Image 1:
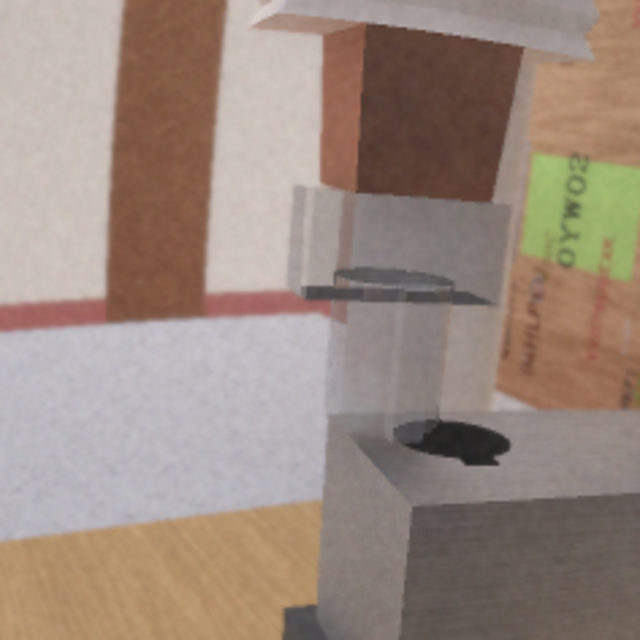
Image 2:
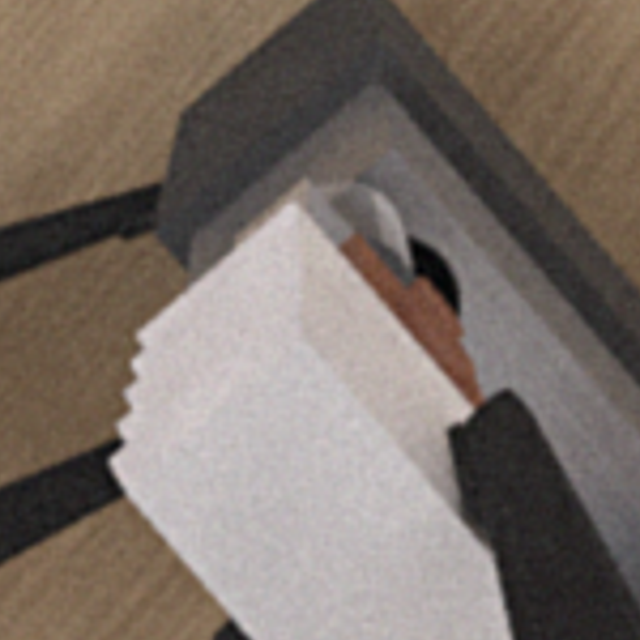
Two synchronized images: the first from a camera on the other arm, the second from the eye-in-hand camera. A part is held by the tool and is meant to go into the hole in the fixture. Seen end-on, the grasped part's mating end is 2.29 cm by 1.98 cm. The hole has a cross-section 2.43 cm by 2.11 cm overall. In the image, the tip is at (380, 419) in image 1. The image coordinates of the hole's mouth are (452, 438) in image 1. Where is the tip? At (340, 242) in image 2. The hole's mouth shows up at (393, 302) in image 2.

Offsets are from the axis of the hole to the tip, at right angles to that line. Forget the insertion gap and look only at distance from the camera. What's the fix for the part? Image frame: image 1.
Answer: Move it away from the camera.
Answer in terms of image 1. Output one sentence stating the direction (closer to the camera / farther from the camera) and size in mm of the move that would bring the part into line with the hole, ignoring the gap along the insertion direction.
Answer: Move it 4.8 mm farther from the camera.
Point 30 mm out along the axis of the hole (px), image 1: (471, 269)
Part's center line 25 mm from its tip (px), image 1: (394, 273)
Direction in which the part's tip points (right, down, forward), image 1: [-0.11, 0.93, 0.36]
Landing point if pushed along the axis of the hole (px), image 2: (339, 234)
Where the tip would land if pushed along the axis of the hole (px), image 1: (379, 439)
